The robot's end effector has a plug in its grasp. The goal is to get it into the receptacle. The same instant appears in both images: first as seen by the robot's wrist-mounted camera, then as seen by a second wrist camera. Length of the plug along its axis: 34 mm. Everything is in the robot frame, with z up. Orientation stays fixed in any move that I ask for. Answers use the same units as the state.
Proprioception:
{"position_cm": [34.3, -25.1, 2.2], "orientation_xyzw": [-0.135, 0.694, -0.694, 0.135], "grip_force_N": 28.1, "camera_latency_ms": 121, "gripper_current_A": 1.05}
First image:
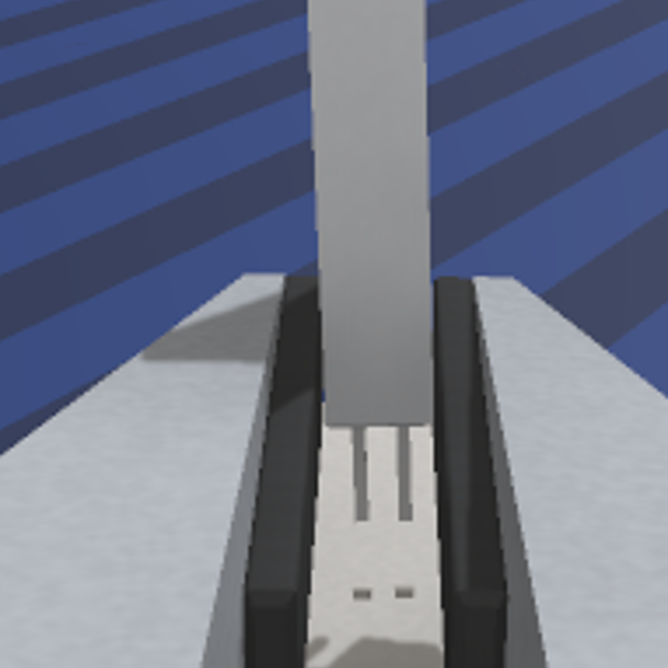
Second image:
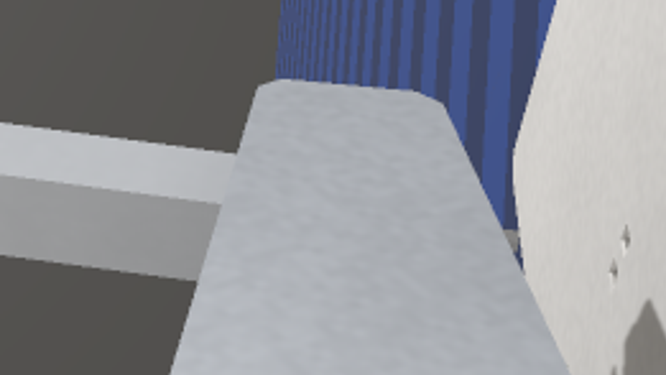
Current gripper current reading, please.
1.05 A
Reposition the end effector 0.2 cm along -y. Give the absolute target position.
[34.3, -25.3, 2.2]
